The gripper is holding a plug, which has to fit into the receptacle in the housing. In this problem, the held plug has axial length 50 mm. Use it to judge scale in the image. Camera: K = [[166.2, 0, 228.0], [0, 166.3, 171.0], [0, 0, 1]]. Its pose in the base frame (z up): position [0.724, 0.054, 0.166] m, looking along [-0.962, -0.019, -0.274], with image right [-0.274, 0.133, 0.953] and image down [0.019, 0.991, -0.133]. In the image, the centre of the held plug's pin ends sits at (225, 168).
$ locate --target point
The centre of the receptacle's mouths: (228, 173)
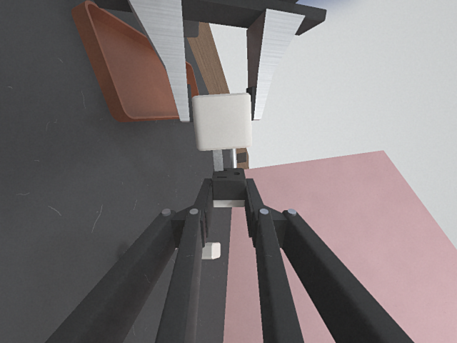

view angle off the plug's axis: 77 deg
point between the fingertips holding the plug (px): (221, 120)
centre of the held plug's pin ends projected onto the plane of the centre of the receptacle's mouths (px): (226, 174)
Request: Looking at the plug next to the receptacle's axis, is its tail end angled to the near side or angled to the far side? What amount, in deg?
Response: 10 deg to the far side
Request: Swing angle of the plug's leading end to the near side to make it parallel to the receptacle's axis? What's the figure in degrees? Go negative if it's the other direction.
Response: -10
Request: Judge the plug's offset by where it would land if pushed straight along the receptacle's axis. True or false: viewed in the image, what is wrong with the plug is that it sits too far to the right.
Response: False
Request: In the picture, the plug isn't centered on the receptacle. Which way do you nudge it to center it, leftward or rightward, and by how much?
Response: Rightward, 2.2 mm
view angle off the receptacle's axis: 65 deg
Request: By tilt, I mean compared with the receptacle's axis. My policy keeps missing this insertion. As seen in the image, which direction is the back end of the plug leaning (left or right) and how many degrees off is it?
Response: Left, 4 degrees
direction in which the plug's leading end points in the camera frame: [0.07, 0.97, 0.25]
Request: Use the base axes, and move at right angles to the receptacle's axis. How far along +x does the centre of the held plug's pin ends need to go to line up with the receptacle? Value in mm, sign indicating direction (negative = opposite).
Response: -2.0
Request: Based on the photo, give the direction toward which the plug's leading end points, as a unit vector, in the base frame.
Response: [-0.24, 0.96, -0.13]
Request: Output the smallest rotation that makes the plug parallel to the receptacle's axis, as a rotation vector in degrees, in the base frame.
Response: [-6, 0, 8]
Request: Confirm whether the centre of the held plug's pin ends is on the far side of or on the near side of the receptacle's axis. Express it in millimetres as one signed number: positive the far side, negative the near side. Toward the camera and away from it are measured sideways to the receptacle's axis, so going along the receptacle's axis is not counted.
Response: -1.6
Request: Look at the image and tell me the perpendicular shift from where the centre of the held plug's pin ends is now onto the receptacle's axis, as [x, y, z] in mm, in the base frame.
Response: [-2.0, -0.4, 1.7]
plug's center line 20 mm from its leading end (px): (224, 141)
